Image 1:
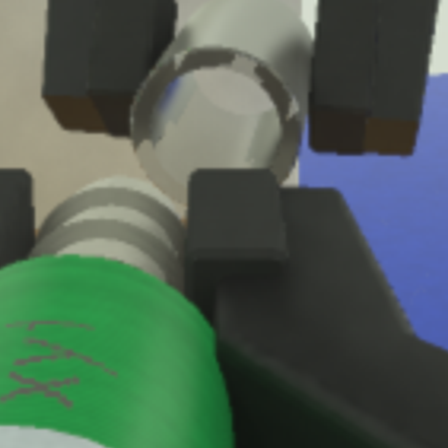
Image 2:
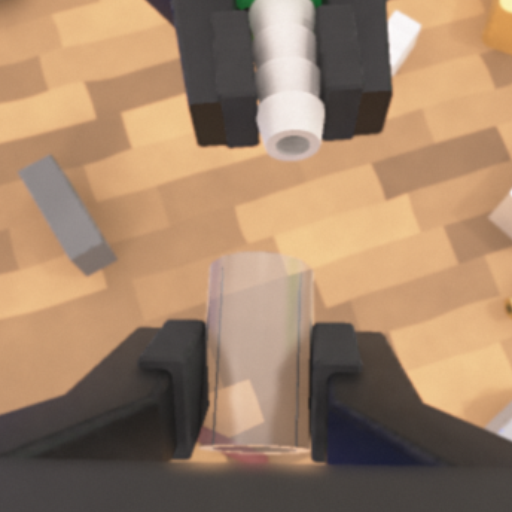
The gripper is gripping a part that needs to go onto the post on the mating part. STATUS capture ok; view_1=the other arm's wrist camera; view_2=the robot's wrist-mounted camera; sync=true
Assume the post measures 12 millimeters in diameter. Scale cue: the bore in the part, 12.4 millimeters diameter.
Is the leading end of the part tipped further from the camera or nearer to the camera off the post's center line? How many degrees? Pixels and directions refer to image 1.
1.3° further
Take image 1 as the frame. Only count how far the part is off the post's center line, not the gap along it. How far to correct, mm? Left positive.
6 mm
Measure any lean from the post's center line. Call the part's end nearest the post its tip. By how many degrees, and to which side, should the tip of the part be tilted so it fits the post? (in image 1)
5.5° to the right
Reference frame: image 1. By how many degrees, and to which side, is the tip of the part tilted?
5.5° to the left
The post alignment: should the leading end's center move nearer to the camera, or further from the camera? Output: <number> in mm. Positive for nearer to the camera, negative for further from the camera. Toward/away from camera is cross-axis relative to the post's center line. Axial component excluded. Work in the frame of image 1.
-3
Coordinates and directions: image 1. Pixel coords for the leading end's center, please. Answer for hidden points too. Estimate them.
(215, 132)
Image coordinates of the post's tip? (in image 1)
(121, 233)
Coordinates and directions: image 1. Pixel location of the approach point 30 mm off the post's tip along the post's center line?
(151, 125)
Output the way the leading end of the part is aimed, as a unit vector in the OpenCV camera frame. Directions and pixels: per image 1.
[-0.14, 0.33, -0.93]
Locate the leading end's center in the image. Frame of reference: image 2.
(261, 271)
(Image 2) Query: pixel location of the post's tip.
(292, 145)
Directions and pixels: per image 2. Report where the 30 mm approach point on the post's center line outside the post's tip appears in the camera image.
(306, 316)
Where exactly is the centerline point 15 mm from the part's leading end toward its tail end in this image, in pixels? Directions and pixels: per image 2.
(258, 364)
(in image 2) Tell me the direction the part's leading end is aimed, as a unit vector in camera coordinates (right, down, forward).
[0.02, -0.97, 0.24]
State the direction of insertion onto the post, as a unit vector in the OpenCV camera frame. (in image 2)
[-0.08, -0.97, 0.23]
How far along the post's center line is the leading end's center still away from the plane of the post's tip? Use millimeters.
23 mm
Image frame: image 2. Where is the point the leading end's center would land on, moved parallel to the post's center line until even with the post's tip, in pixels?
(253, 142)
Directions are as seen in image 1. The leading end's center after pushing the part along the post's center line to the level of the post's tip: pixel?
(206, 216)
